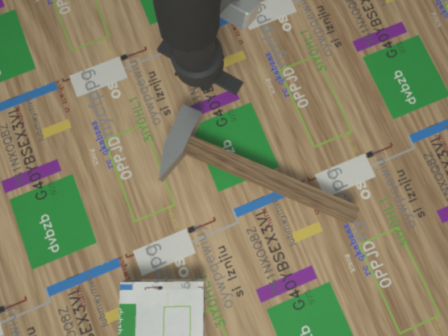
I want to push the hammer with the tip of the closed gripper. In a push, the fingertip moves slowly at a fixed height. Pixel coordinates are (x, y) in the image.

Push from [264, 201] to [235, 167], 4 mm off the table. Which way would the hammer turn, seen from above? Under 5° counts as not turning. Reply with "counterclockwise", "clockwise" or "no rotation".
counterclockwise
